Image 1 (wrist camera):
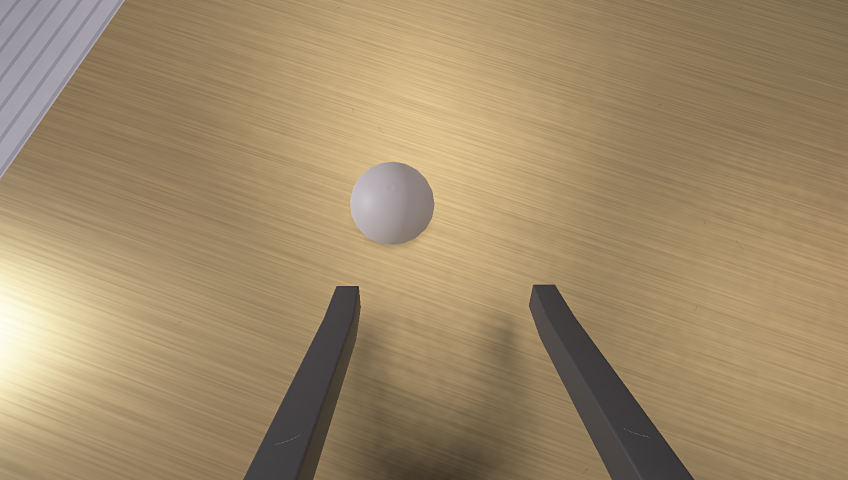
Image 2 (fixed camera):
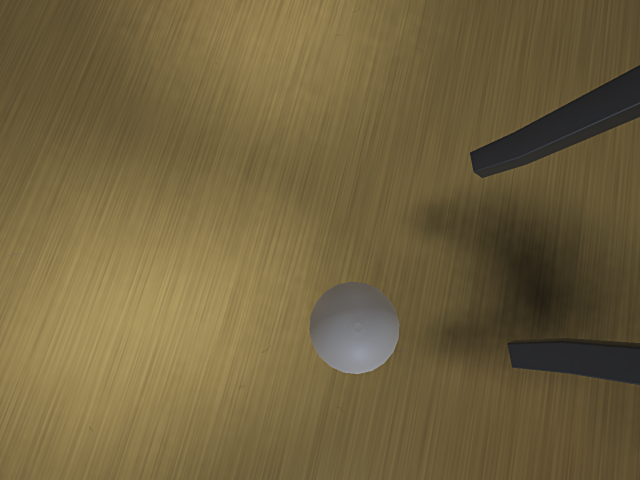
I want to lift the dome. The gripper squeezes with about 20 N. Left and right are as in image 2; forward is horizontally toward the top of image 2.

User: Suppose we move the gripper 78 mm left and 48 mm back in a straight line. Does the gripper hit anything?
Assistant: No.
